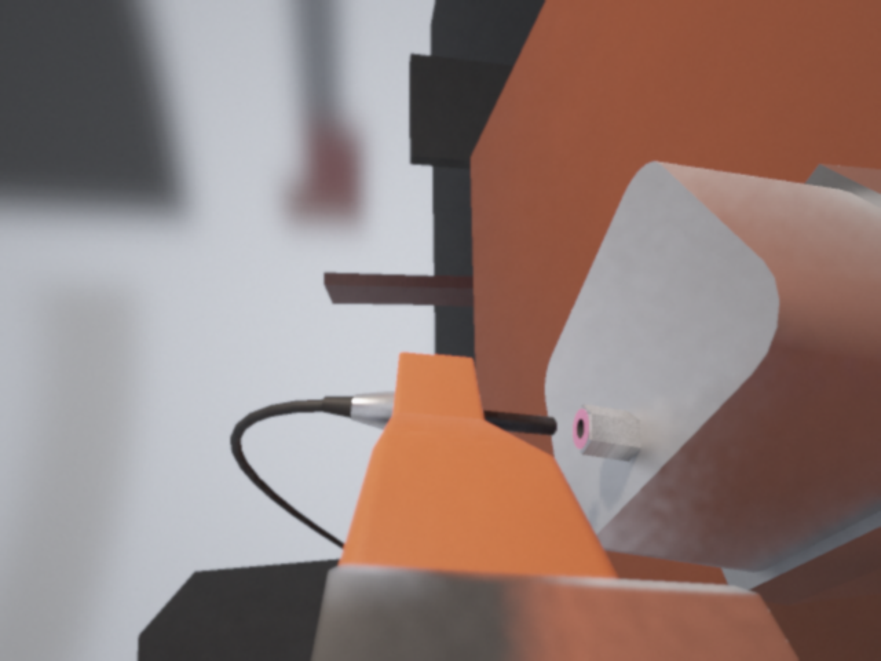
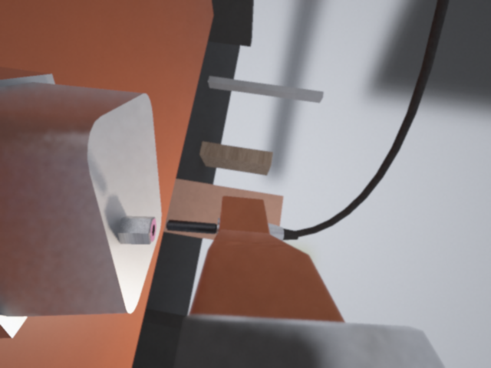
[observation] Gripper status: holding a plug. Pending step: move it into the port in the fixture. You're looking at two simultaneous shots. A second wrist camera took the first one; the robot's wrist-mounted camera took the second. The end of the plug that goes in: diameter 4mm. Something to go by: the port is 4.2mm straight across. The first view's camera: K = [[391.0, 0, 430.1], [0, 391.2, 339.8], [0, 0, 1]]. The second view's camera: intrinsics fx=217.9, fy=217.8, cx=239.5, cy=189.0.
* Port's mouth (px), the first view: (580, 428)
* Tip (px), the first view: (555, 426)
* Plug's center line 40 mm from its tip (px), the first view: (365, 408)
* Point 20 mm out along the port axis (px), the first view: (484, 414)
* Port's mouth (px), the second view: (153, 230)
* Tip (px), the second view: (166, 224)
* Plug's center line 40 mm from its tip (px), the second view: (275, 233)
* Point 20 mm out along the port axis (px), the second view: (209, 231)
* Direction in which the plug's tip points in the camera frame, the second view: [-0.99, -0.10, -0.08]
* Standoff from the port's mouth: 4.6 mm
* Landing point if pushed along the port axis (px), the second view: (153, 224)
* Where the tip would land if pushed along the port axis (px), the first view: (576, 429)
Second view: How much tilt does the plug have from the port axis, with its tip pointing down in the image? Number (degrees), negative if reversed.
-3.5
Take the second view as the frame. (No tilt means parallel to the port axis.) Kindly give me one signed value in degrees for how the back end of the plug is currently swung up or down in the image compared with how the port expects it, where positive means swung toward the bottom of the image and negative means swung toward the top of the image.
+3.5°
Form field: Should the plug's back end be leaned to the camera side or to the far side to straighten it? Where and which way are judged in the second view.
The back end should be leaned 2.8° to the far side.
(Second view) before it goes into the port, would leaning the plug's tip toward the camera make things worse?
no
